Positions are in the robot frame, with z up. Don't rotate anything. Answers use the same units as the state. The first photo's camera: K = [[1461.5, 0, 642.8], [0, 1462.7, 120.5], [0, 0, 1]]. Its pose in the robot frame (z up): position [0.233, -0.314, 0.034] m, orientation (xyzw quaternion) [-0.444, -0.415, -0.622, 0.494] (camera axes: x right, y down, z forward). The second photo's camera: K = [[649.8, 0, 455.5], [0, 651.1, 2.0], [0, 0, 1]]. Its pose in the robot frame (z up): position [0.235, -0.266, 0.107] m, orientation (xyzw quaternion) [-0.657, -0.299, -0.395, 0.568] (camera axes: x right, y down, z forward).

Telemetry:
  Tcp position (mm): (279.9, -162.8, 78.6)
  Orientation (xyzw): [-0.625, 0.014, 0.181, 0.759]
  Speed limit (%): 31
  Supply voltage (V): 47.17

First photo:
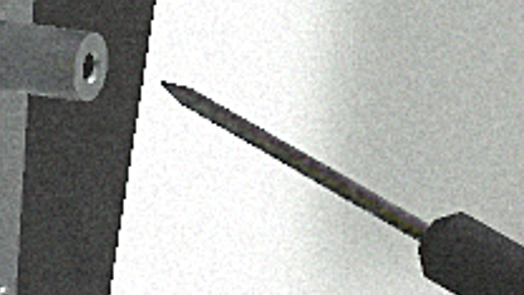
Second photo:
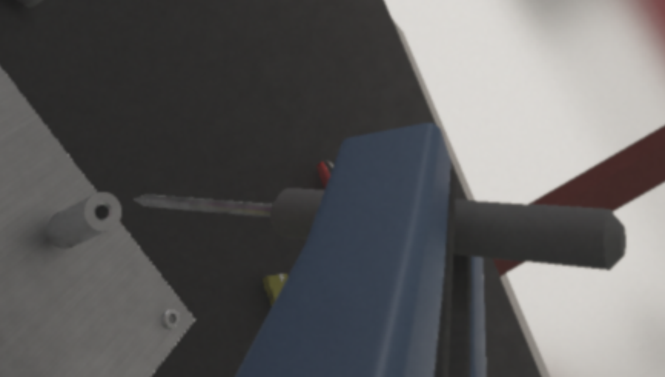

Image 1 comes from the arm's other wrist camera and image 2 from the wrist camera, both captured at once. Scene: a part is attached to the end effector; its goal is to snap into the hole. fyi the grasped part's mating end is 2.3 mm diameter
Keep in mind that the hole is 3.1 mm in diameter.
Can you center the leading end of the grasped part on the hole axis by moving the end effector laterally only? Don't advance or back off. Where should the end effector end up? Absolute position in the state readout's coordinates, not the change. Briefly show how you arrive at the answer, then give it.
Now at (279.9, -162.8, 78.6)
Move by (-0.8, -1.2, -0.5)
x: 279.9 - 0.8 = 279.1
y: -162.8 - 1.2 = -164.0
z: 78.6 - 0.5 = 78.1
Answer: (279.1, -164.0, 78.1)
